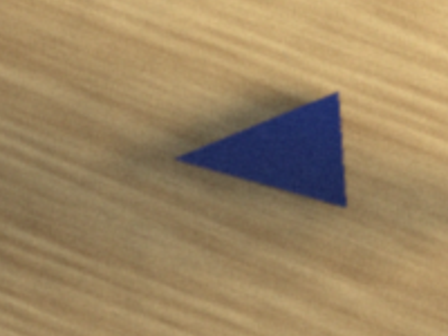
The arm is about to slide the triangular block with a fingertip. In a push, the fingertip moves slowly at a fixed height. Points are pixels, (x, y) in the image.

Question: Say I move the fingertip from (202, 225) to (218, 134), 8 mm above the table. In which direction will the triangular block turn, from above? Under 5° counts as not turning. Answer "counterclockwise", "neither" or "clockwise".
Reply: clockwise
